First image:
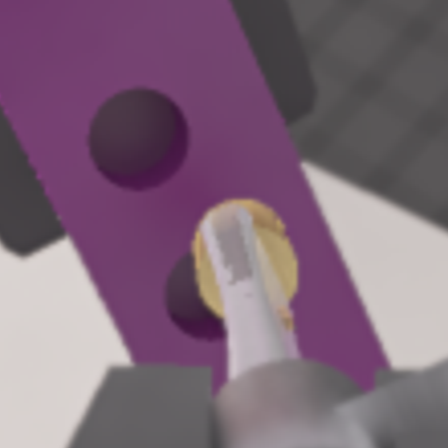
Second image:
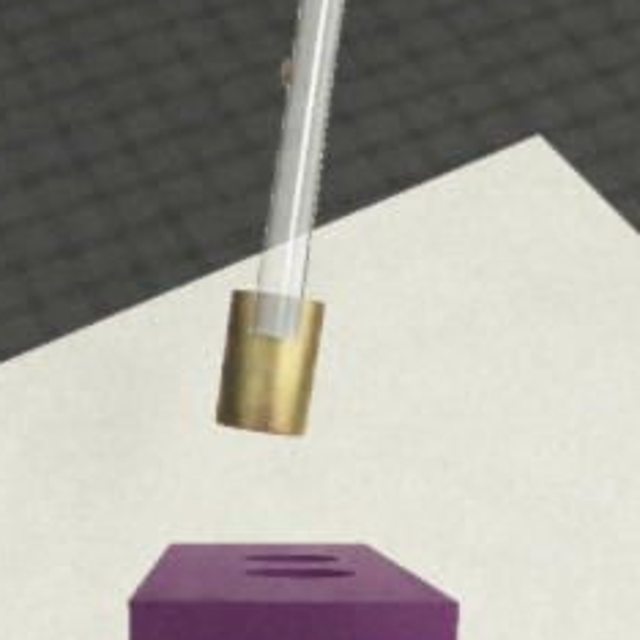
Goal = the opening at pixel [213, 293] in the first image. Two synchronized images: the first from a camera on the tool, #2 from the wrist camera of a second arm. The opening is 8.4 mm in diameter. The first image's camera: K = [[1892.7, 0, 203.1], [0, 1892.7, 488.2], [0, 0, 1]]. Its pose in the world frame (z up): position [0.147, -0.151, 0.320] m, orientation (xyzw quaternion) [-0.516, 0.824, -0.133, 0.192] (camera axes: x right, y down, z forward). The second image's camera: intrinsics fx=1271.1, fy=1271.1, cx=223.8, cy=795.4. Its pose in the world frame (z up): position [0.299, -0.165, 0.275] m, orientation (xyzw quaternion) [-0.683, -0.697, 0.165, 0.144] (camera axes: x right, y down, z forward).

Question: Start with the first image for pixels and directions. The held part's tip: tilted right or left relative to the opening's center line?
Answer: right

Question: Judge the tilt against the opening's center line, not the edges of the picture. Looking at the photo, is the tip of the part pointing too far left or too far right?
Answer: It's pointing too far right.

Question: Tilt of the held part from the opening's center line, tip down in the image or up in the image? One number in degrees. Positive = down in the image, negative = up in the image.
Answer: 0

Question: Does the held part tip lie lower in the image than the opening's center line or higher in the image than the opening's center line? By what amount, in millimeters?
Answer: 6.6 mm higher
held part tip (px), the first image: [240, 245]
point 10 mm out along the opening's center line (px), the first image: [237, 324]
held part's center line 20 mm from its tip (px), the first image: [256, 309]
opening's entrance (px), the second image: [290, 558]
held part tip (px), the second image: [259, 430]
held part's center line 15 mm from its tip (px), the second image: [288, 227]
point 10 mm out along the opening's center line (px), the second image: [292, 438]
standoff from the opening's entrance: 10.5 mm
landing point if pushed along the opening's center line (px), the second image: [258, 563]
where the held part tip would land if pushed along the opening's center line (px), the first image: [214, 216]

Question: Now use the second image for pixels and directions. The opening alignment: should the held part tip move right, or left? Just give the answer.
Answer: right

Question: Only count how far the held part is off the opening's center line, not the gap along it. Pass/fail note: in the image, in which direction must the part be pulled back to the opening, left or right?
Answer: Right
